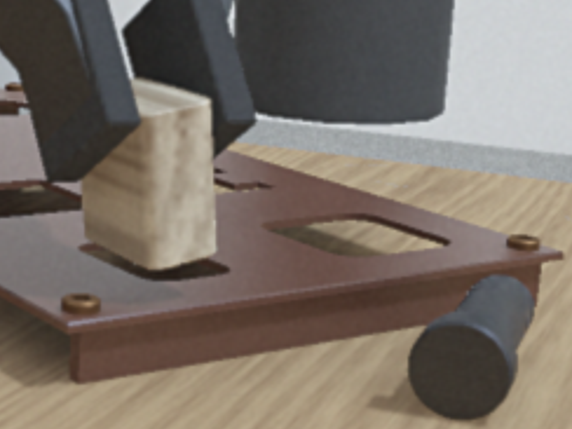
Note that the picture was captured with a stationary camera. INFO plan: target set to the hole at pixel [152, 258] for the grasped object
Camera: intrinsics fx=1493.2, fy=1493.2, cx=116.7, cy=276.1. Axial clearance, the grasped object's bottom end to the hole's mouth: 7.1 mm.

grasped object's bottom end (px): [149, 245]
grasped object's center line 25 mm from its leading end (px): [140, 98]
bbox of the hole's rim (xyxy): [78, 238, 230, 281]
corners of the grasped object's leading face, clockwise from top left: [79, 236], [146, 219], [222, 253], [152, 273]
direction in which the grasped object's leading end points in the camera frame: [0.06, 0.93, 0.35]
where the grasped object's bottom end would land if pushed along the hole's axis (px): [147, 286]
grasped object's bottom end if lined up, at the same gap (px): [154, 219]
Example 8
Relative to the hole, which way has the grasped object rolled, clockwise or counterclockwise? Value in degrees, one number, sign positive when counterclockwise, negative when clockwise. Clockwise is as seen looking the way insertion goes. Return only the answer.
-1
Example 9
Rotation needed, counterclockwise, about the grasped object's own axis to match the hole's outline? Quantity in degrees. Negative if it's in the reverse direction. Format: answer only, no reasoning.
1
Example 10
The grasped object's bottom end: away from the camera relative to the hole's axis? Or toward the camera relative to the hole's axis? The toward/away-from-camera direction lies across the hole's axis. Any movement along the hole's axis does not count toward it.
toward
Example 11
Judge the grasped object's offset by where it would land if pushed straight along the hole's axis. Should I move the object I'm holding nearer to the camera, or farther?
I should move it farther.
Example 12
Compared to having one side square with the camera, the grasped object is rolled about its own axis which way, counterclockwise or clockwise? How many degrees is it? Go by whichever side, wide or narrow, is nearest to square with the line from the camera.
counterclockwise, 32 degrees
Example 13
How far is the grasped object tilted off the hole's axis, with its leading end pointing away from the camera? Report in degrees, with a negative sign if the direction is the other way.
5
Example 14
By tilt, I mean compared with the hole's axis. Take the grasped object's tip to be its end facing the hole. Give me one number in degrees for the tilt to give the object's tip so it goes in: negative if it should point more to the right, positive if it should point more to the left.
+6°
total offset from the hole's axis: 18.4 mm
